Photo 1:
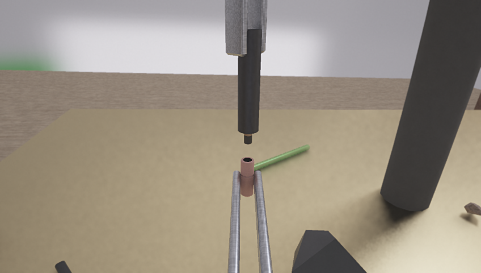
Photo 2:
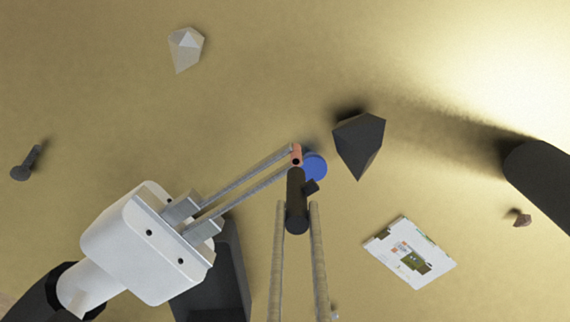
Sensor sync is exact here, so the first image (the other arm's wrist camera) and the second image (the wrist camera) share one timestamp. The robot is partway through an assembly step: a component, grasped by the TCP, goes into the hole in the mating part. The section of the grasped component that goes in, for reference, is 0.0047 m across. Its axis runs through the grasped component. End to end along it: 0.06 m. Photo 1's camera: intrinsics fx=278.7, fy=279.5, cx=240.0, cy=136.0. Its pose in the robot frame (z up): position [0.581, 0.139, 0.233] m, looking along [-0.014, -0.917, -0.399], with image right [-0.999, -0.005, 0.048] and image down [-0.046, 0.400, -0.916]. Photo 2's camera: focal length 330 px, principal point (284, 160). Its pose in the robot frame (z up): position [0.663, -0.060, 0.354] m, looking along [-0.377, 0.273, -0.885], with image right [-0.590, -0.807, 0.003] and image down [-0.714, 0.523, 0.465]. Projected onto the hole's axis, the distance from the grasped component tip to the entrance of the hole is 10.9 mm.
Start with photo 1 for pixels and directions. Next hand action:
It's lined up and straight, so guide it straight in.
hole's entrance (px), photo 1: (247, 159)
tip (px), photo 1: (247, 142)
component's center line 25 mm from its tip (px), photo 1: (248, 99)
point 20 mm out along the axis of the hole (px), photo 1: (248, 127)
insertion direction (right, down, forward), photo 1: [-0.01, 0.92, 0.40]
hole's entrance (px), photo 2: (295, 161)
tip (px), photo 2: (296, 169)
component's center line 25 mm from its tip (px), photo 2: (296, 188)
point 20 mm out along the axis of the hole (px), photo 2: (296, 175)
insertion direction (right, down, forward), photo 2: [0.02, -0.44, 0.90]
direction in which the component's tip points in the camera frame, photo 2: [0.02, -0.44, 0.90]
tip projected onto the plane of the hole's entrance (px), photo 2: (295, 161)
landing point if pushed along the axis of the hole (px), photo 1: (247, 159)
